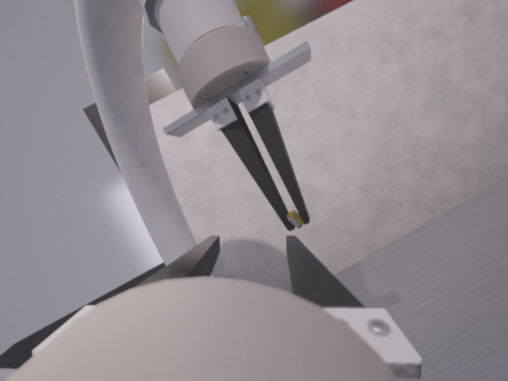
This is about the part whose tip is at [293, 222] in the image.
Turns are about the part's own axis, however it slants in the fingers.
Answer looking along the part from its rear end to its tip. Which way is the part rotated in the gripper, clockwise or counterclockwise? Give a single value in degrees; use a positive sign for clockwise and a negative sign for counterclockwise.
22
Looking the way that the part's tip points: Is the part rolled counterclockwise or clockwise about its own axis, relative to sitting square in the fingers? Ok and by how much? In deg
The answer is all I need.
22 degrees clockwise
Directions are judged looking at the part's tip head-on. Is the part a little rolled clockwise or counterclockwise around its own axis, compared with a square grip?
Counterclockwise
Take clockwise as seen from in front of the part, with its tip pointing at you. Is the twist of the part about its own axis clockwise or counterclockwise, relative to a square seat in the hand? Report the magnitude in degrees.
22 degrees counterclockwise
